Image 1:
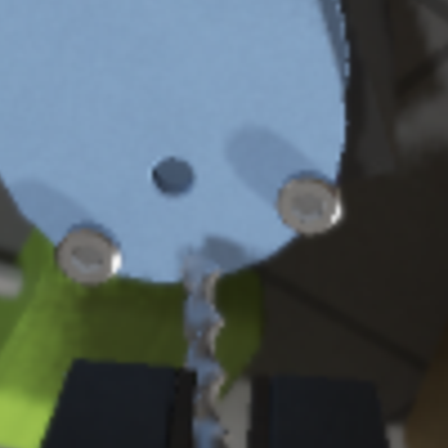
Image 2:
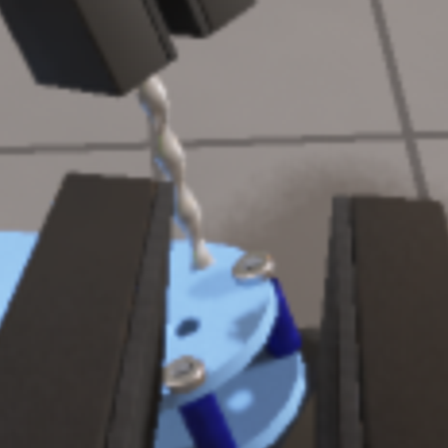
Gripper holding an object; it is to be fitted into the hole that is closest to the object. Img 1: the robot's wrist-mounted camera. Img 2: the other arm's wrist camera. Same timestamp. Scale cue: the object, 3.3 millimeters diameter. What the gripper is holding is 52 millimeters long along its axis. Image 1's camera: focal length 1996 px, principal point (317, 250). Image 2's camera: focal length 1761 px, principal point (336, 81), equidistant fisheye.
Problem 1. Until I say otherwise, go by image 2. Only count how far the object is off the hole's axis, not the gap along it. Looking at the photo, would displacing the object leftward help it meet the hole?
Yes
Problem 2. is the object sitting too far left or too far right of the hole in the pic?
too far right
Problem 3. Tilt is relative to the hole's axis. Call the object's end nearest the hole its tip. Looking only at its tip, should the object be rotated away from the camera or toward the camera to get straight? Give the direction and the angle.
Away from the camera, 3°
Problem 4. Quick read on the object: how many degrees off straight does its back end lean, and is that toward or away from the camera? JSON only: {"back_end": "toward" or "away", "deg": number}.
{"back_end": "away", "deg": 3}
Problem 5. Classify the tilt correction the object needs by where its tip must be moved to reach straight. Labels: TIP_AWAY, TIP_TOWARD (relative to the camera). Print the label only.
TIP_AWAY
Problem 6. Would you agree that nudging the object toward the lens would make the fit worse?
Yes
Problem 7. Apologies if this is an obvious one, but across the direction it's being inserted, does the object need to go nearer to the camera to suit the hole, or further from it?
further
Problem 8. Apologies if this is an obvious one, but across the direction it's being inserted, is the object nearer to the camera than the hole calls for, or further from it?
nearer
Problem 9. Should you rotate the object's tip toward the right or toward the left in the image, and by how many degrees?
Toward the right, 5°
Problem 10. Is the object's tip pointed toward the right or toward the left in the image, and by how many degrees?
Toward the left, 5°
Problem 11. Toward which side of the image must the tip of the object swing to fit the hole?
Right
